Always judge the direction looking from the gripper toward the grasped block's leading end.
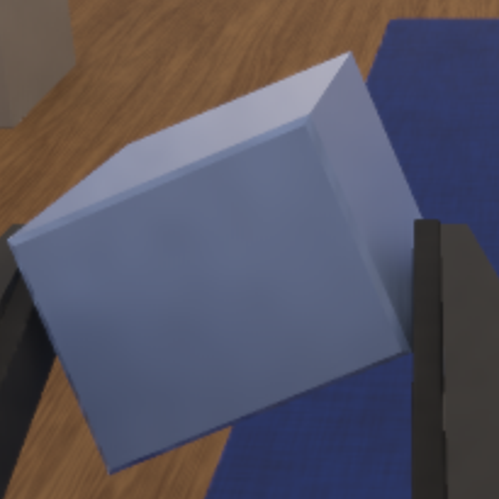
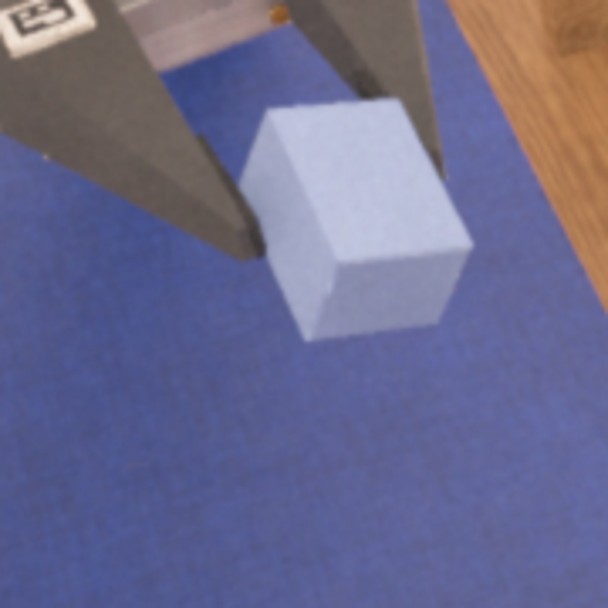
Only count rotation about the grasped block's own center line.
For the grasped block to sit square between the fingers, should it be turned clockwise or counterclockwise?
clockwise
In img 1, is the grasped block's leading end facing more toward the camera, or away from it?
away
